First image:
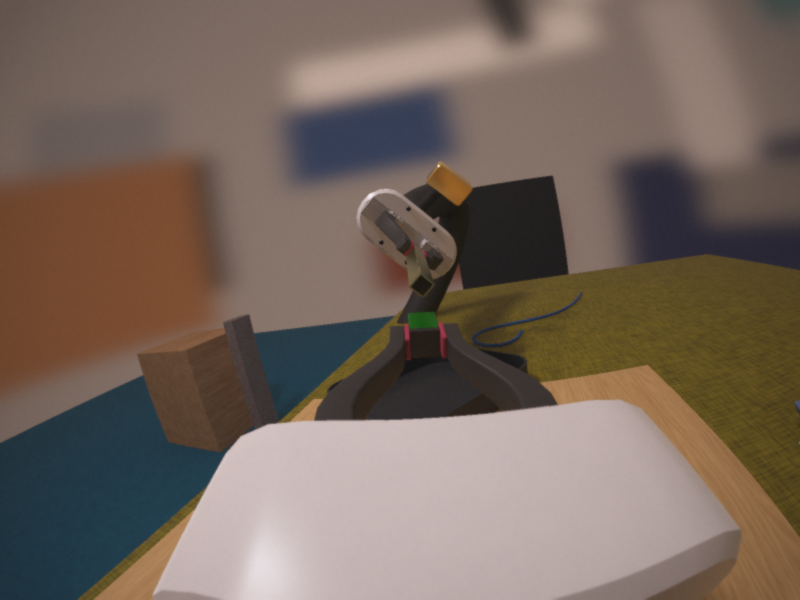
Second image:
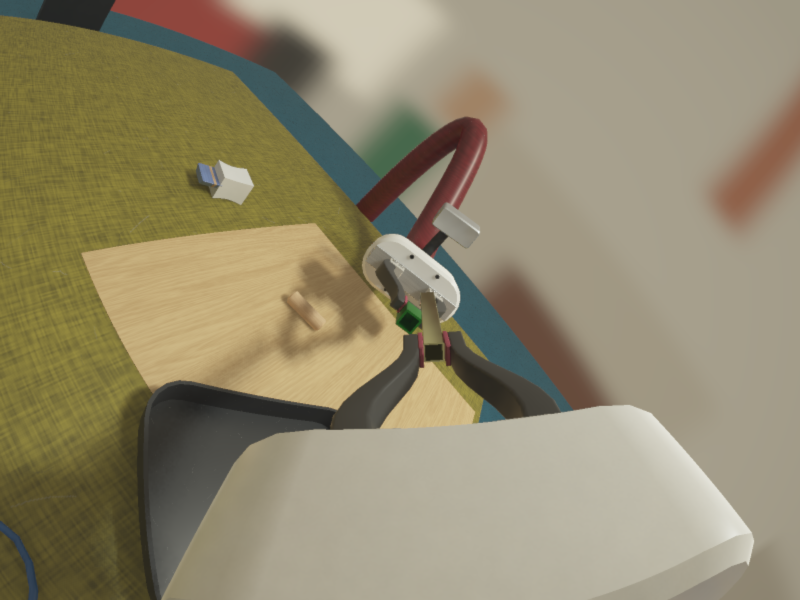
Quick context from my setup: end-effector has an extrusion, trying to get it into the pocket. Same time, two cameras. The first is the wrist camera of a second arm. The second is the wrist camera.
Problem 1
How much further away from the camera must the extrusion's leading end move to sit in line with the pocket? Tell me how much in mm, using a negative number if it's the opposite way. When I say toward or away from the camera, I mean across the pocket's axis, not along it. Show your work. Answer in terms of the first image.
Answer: The first image: leading end at (421, 285), pocket at (422, 325)
The second image: leading end at (427, 298), pocket at (408, 322)
Let g be the gap along the axis, d the offset away from the first image's camera, and s the offset to the right in the first image
s ≈ 3.8 mm
In the first image it looks 20.4 mm out along the axis: 0.39 g - 0.92 d + 0.02 s = 20.4
In the second image it looks -17.4 mm out along the axis: 0.34 g + 0.68 d - 0.65 s = -17.4
Solving: g = 0.1 mm, d = -22.0 mm
Answer: +22.0
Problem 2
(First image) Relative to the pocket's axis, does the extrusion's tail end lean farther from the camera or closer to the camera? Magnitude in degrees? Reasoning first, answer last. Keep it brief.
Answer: Leading end at (421, 285)
50 mm back along its center line: (417, 264)
If it were straight, that would be at (417, 264)
The difference has a component of 0.0 px closer to the camera
At about 1.46 px/mm, that's 0.0 / 1.46 = 0.0 mm
Its tail end leans asin(0.0 / 50) = 0° that way
Answer: 0°
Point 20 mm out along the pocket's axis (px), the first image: (420, 312)
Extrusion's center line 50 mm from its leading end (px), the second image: (430, 322)
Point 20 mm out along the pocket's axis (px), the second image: (408, 332)
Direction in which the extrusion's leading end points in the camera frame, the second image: [0.05, -0.28, 0.96]
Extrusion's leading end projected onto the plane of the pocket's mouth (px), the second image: (427, 298)
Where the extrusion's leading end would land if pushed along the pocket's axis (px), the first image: (421, 285)
